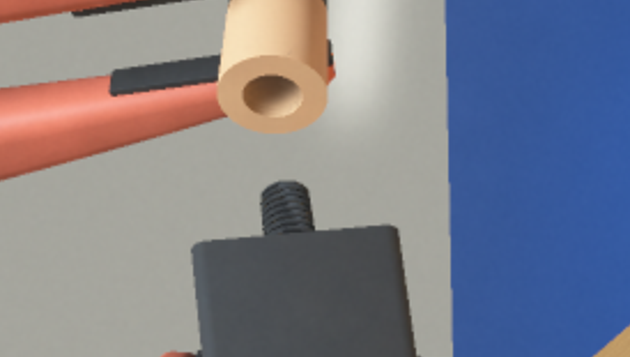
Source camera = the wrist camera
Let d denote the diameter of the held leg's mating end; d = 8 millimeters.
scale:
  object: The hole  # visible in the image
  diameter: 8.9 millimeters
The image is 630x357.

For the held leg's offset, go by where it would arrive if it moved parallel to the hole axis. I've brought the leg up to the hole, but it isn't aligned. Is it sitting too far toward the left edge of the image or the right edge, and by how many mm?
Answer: The right edge, 3 mm

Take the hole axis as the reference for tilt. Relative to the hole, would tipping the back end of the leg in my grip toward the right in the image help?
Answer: No

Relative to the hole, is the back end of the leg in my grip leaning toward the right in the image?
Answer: Yes

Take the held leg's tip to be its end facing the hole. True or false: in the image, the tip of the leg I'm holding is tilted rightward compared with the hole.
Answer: False

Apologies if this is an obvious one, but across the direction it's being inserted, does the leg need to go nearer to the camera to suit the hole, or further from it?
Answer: nearer
